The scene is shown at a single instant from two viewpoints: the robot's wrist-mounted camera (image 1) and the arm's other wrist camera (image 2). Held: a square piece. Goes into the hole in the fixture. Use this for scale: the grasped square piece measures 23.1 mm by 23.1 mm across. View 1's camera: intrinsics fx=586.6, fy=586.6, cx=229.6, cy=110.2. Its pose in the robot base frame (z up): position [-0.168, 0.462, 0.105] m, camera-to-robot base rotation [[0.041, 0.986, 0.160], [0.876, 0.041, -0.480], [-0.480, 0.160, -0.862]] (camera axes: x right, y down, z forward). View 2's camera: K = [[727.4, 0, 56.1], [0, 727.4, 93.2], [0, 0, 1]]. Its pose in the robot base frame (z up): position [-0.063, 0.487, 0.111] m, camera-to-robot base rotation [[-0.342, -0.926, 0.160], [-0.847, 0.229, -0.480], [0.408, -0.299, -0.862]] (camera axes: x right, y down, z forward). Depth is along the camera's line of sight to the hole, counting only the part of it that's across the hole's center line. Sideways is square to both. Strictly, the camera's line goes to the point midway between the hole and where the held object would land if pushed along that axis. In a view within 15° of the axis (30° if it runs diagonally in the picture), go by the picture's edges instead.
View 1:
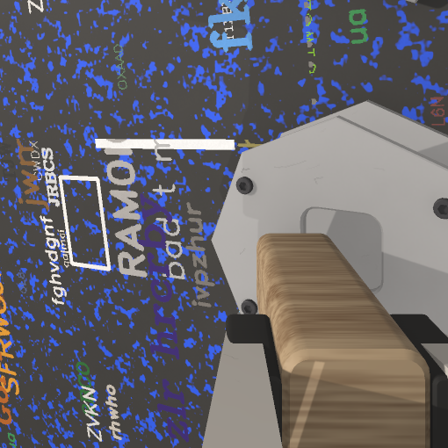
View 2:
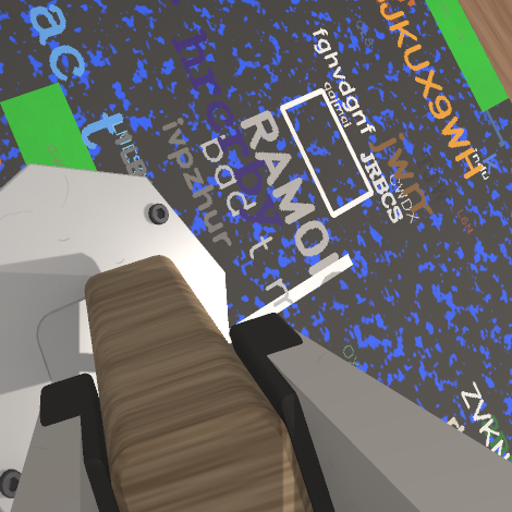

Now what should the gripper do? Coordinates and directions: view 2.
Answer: Swing the square piece's rear end 18° up in the image and 25° away from the camera, pivoting on its tip. Move the square piece 10 mm down in the image and 10 mm toward the camera. Then slide it straight in.
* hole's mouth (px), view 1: [340, 250]
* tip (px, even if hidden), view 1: [294, 270]
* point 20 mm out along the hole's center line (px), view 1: [317, 277]
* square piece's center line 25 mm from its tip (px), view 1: [304, 296]
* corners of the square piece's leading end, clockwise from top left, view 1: [260, 236], [328, 236], [328, 304], [260, 304]
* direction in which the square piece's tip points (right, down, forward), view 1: [0.00, 0.00, 1.00]
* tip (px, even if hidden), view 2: [138, 308]
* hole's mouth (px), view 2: [93, 352]
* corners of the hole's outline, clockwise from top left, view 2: [33, 322], [116, 286], [150, 380], [68, 424]
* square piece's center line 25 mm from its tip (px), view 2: [152, 343]
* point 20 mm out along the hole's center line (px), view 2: [134, 353]
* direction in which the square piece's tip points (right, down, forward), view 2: [0.00, 0.00, 1.00]
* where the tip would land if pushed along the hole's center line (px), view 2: [126, 309]
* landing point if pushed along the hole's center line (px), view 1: [302, 262]
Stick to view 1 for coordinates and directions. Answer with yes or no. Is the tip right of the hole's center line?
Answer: no
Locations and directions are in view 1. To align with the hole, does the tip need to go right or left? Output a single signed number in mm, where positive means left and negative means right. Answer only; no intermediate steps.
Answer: -6
